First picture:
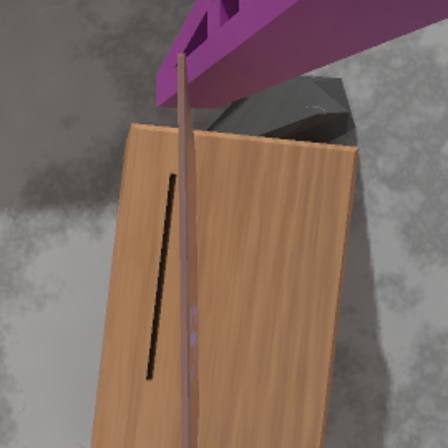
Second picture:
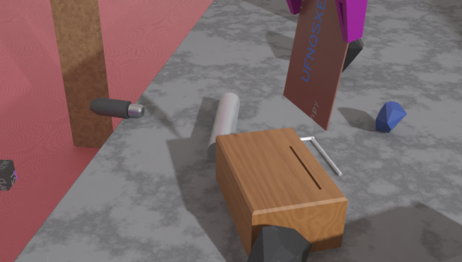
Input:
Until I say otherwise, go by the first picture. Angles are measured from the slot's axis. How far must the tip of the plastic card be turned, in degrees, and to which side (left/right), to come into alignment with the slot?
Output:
8 degrees, left

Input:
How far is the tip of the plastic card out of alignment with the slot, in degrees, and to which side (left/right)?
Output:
8 degrees, right

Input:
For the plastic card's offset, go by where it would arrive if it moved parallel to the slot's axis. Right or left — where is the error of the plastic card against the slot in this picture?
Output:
Right

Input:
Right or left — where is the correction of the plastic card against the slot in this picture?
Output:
Left

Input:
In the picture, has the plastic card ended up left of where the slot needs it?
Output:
No

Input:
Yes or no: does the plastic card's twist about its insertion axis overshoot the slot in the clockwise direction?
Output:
No

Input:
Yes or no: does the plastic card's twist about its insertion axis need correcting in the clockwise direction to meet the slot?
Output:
Yes
